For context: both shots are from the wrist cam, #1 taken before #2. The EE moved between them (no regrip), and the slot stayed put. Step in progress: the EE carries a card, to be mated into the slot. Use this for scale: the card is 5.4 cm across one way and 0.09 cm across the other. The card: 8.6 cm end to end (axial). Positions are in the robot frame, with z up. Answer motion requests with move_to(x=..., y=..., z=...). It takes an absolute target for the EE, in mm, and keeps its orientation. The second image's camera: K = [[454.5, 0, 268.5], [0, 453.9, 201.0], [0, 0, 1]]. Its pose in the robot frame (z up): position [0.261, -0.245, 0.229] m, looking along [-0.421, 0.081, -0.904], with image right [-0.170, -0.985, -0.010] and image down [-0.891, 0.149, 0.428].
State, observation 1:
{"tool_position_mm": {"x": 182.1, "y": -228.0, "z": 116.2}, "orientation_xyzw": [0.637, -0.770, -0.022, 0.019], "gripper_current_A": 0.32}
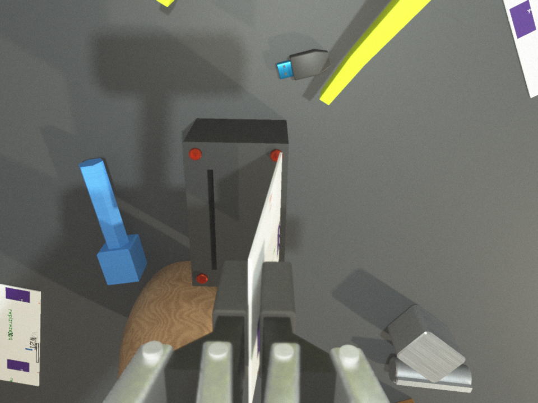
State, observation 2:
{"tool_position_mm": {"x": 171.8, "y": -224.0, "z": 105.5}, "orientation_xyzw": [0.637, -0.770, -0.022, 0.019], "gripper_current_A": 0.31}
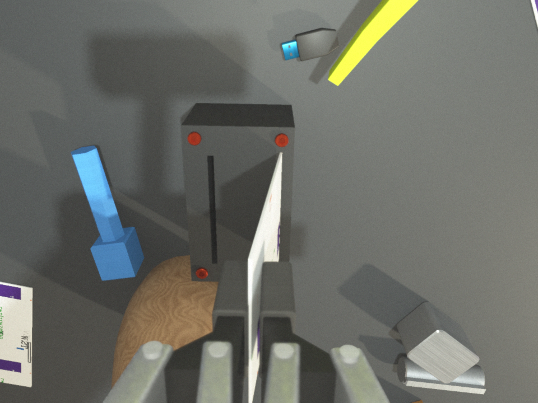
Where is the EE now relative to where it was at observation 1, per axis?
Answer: {"x": -10.3, "y": 4.0, "z": -10.7}
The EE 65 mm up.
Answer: move_to(x=171.8, y=-224.0, z=170.5)
